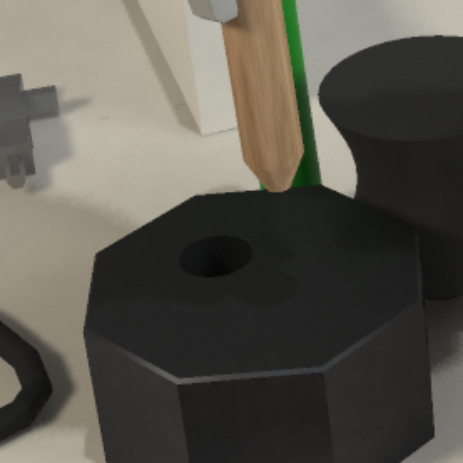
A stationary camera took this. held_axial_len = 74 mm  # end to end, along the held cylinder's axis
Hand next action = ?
Tilt the held cylinder's rear end 4 degrees to the near side, pivoting on its tip. Shift the held cylinder 15.1 mm left and 21.0 mm to the far side. Then push it straight in.
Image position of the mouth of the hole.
[215, 256]
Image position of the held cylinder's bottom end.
[278, 186]
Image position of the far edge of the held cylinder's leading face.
[277, 181]
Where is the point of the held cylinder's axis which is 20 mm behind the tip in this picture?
[264, 99]
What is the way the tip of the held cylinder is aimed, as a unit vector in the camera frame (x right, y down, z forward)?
[0.11, 0.90, 0.41]
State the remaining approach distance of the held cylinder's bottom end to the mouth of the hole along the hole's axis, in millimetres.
28.3 mm
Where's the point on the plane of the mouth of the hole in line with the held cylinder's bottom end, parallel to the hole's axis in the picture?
[292, 300]
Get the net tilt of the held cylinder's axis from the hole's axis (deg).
5
